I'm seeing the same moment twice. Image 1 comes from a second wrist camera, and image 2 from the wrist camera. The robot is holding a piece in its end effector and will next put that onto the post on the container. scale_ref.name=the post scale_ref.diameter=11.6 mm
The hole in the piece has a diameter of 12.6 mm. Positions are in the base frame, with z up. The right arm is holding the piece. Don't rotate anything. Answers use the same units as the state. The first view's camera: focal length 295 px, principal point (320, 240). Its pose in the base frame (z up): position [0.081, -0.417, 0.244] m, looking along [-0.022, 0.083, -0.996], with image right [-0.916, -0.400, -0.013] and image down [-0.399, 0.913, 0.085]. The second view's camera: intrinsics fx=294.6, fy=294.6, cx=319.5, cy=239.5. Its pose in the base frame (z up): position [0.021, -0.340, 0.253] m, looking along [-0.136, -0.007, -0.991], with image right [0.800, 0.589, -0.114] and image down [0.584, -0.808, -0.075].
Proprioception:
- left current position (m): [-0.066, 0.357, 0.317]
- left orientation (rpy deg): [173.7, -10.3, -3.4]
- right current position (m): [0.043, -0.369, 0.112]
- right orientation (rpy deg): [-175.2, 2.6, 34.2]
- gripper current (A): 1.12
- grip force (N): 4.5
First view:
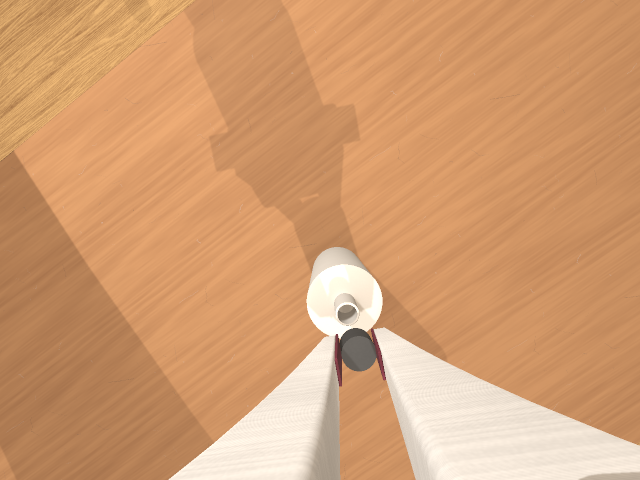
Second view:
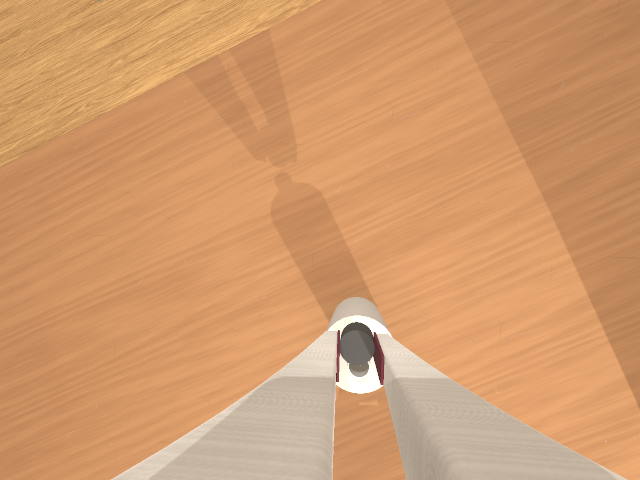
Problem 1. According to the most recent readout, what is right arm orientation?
[-175.2, 2.6, 34.2]
